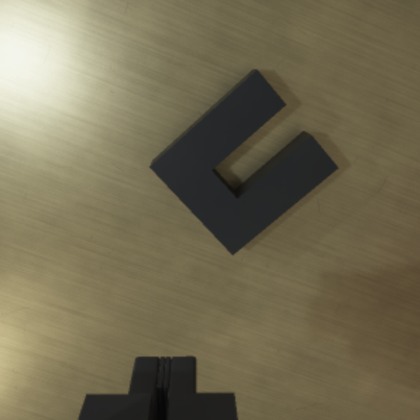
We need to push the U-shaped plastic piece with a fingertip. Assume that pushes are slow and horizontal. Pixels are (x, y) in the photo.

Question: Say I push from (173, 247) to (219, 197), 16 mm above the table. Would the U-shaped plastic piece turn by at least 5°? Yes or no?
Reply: No
